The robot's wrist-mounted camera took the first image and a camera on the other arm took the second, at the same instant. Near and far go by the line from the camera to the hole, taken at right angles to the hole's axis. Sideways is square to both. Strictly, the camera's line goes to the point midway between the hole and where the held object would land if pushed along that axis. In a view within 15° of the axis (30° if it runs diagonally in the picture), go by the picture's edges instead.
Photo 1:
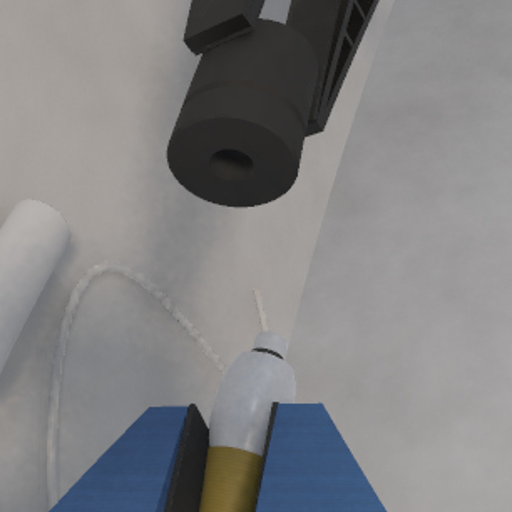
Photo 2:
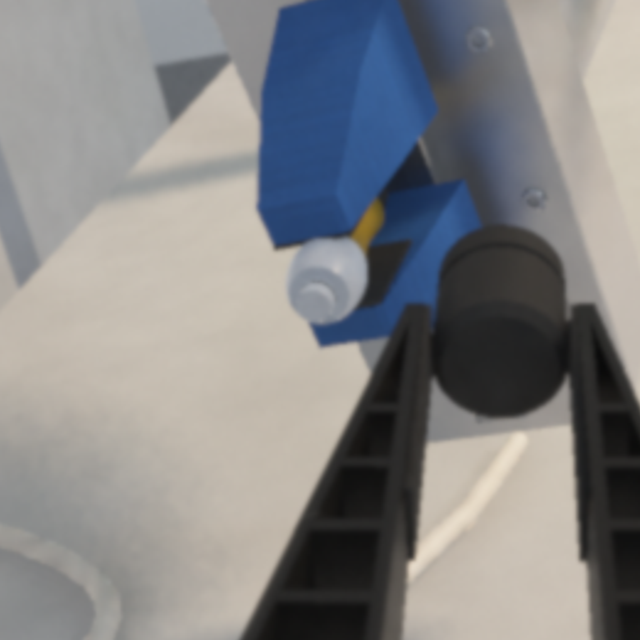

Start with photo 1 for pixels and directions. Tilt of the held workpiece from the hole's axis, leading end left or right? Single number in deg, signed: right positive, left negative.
+7.9
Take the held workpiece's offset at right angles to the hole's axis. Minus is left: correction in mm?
-10.9 mm
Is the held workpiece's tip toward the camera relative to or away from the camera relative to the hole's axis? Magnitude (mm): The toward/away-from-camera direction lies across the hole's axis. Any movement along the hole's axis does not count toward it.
away, 29.3 mm
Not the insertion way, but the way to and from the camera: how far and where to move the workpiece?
29.3 mm closer to the camera
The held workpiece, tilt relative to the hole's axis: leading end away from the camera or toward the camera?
toward
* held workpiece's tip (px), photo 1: (272, 339)
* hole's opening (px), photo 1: (231, 165)
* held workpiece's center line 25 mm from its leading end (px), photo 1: (234, 482)
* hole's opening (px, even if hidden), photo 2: (501, 280)
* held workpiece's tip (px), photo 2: (313, 306)
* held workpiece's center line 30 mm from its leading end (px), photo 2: (342, 244)
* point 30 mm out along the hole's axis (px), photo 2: (503, 192)
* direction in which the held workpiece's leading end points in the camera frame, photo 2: [-0.04, 0.39, -0.92]
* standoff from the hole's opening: 9.8 mm
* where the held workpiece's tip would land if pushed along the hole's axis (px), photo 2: (306, 338)
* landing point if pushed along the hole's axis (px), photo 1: (278, 290)
